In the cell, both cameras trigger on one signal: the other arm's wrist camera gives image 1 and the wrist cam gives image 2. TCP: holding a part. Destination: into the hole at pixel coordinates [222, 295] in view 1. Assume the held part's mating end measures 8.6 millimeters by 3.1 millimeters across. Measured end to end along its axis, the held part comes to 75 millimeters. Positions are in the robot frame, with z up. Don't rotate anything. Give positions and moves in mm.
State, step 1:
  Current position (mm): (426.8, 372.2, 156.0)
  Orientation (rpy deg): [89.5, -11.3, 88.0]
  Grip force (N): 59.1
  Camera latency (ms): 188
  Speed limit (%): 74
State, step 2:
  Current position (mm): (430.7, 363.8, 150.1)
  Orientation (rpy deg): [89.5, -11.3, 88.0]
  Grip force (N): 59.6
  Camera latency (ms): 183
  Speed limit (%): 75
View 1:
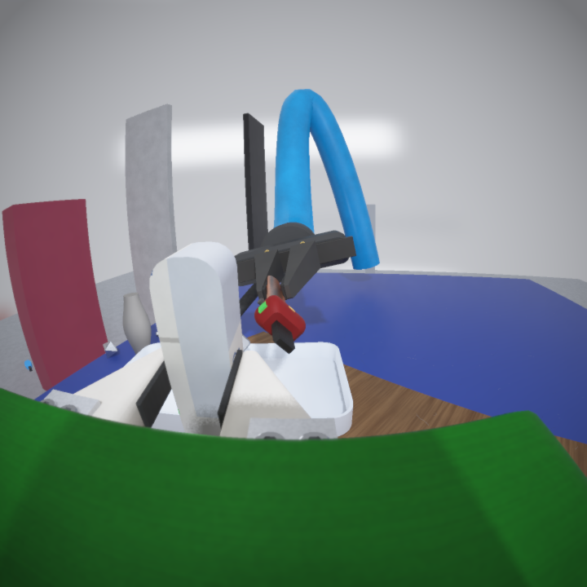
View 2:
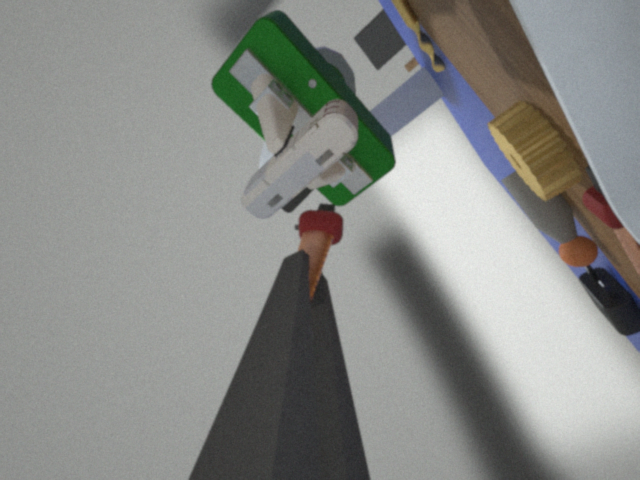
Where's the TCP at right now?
(430.7, 363.8, 150.1)

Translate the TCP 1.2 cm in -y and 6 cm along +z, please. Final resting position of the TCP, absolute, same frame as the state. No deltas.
(430.7, 351.8, 210.1)
